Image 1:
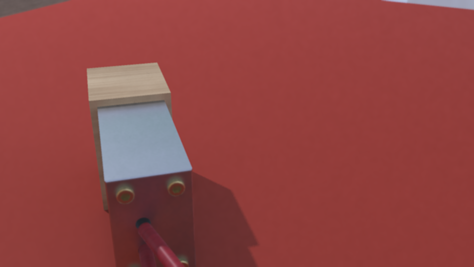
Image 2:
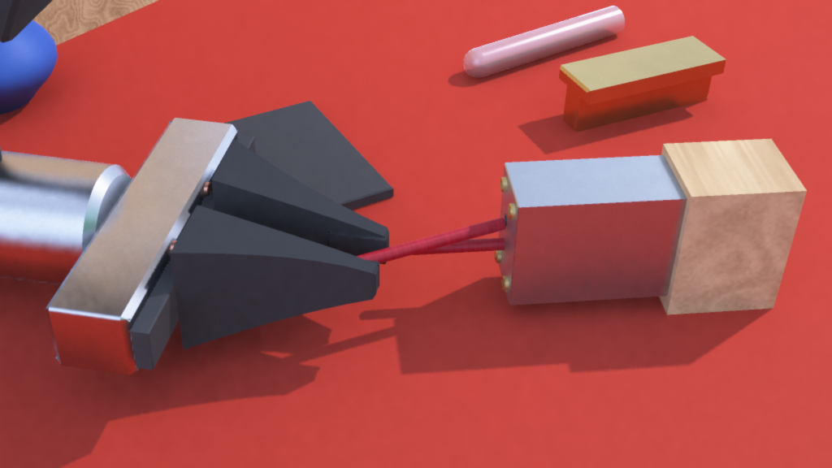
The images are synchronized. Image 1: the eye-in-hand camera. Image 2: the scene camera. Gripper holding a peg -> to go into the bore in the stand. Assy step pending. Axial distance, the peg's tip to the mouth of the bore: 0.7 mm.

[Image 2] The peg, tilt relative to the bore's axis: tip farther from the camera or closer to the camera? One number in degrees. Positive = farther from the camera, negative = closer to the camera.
14

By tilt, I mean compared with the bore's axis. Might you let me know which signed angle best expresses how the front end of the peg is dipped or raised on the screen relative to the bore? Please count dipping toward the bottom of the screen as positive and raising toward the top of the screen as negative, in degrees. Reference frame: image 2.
-11°

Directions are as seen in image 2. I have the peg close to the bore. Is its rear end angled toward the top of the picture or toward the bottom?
Bottom

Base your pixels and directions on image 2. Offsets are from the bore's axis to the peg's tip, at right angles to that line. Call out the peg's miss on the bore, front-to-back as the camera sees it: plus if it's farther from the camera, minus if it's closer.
+1 mm

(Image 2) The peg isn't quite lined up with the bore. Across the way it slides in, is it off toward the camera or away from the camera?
away

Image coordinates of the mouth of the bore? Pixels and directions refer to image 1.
(143, 223)

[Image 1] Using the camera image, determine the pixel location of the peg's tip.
(143, 228)

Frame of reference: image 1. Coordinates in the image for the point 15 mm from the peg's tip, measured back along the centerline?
(165, 254)

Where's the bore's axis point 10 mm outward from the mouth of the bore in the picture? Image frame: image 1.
(147, 243)

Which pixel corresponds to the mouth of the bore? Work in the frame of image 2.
(505, 220)

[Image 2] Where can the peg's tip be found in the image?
(503, 223)

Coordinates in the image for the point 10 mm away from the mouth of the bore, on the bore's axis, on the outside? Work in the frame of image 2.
(477, 221)

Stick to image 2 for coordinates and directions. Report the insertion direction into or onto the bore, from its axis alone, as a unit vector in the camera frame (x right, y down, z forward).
[0.99, -0.05, 0.10]

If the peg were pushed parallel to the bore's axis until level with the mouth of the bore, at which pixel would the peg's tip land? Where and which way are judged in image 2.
(505, 223)

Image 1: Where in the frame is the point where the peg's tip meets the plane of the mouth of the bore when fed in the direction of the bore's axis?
(143, 226)

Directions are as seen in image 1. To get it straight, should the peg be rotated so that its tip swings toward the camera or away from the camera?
Away from the camera

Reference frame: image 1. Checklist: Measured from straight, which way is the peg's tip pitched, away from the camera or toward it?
The tip is pitched 2° toward the camera.

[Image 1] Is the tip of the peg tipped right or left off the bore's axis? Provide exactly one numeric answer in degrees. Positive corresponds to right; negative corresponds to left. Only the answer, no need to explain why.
-17

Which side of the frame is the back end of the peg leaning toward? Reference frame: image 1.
Right
